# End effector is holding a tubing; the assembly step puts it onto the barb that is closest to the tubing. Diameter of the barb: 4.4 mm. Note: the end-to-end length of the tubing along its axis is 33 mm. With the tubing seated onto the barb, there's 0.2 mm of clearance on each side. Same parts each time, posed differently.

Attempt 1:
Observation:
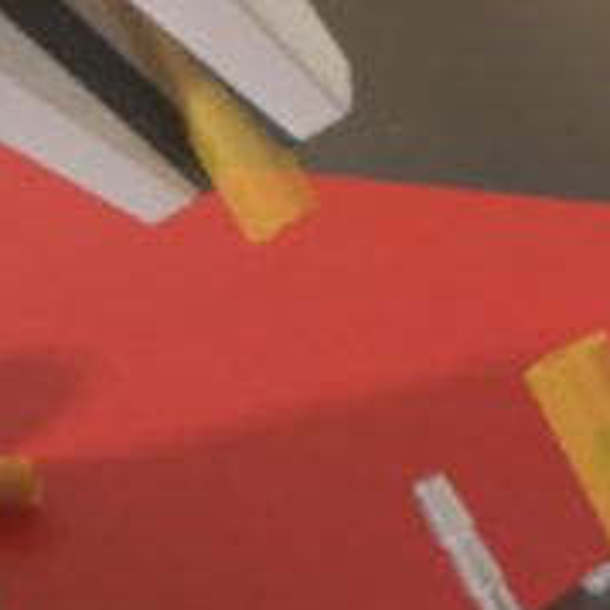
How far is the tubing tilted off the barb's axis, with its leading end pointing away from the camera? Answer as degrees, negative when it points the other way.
1
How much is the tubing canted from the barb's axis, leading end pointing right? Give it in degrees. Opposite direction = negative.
2
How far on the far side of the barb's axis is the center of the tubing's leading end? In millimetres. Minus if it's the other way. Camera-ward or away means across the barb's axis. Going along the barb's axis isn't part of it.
4.0
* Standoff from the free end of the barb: 28.4 mm

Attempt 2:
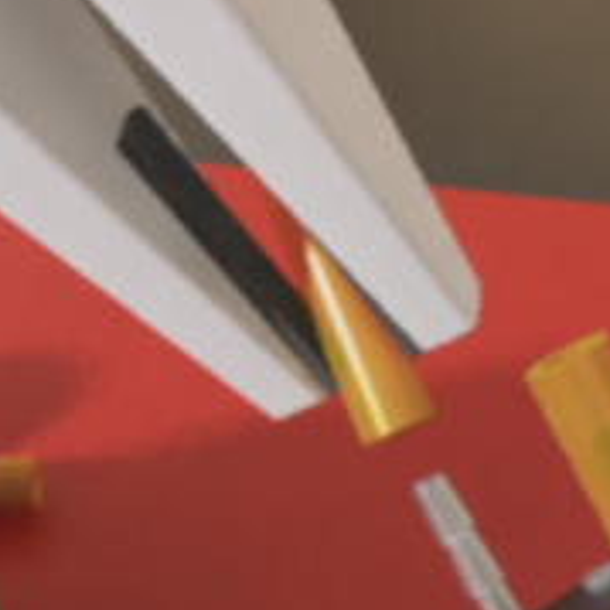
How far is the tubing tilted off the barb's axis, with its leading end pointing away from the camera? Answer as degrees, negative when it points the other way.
-12
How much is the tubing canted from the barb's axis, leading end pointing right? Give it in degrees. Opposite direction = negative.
-7
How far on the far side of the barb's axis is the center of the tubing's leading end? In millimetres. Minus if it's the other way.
3.6
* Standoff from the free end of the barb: 5.0 mm

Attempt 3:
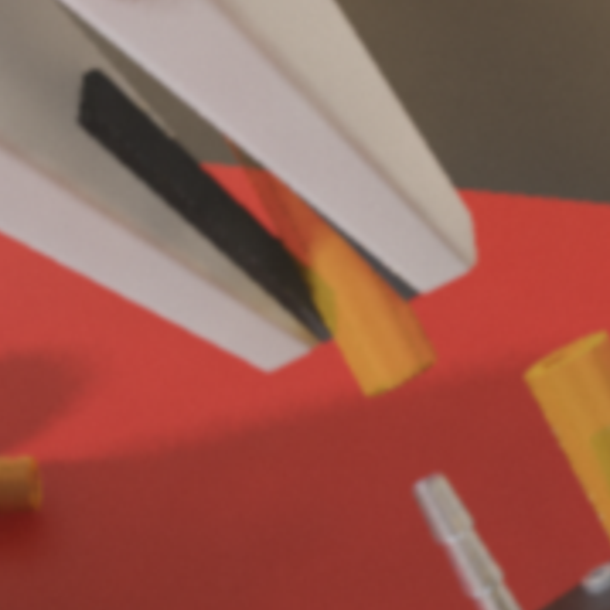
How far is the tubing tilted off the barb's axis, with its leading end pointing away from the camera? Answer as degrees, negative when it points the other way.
0
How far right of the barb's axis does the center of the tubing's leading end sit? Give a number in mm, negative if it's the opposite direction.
2.9
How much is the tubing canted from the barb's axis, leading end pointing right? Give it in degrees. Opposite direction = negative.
-1
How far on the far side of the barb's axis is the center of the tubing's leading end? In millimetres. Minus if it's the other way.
-1.1
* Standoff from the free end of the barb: 10.3 mm

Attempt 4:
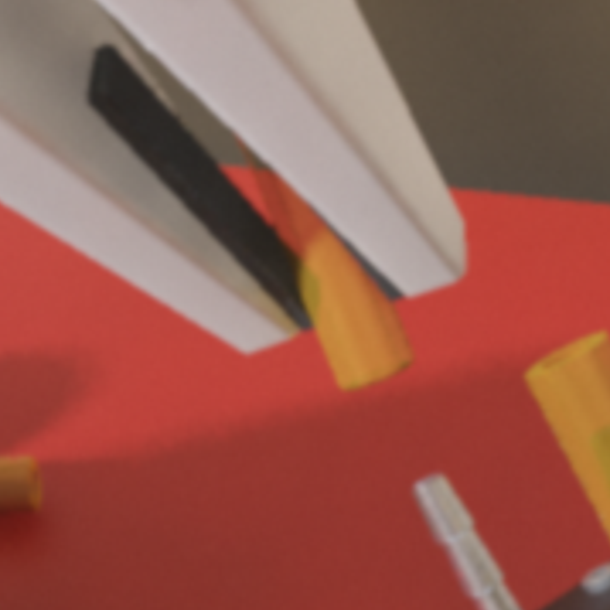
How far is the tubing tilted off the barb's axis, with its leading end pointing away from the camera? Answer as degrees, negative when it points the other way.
3
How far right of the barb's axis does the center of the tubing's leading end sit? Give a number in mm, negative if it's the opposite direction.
1.0
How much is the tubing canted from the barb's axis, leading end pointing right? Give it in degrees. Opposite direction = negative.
-7
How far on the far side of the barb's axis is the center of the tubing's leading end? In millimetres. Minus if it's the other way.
0.3
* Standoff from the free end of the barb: 11.6 mm

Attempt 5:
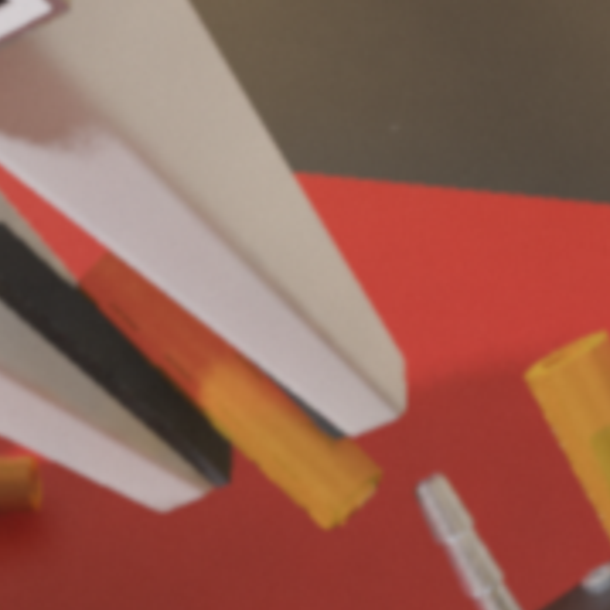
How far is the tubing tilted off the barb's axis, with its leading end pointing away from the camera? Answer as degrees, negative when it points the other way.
3
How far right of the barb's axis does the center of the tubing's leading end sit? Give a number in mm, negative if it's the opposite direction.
-7.1
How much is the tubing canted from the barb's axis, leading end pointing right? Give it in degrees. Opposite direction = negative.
16
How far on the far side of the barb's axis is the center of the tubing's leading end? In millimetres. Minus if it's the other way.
-1.6
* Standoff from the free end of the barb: 2.1 mm

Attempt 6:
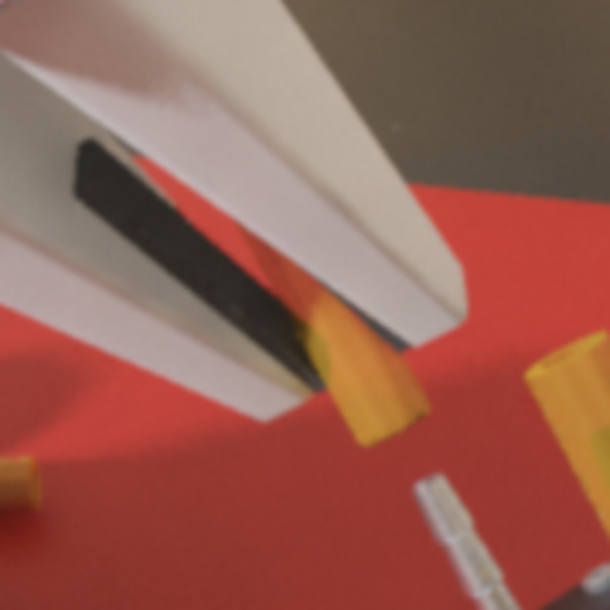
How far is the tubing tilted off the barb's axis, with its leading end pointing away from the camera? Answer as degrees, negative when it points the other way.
0
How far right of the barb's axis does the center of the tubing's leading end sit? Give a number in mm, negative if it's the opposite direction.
0.0
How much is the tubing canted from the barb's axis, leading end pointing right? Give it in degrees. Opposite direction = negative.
0
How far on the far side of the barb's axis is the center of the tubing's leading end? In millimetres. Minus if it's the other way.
0.0
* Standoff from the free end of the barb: 6.2 mm

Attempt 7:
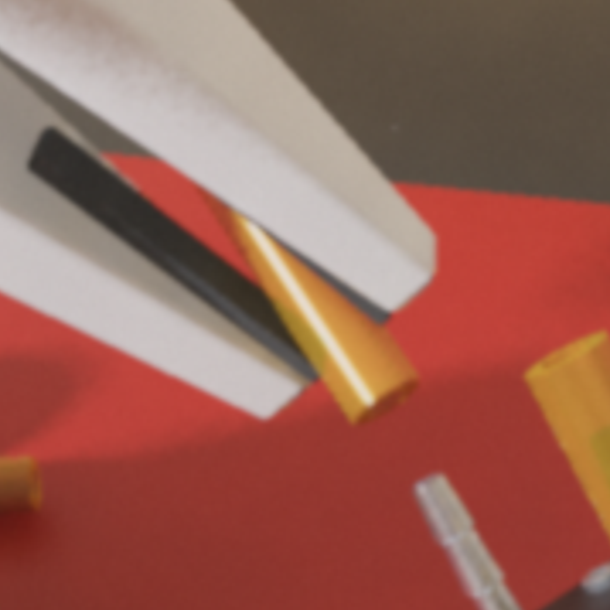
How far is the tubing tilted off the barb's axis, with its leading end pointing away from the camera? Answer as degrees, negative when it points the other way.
-18
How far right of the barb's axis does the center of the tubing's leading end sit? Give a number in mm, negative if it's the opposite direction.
0.4
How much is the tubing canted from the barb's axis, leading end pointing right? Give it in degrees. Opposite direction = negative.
5
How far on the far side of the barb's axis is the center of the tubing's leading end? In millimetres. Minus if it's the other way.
-1.3
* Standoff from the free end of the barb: 8.9 mm
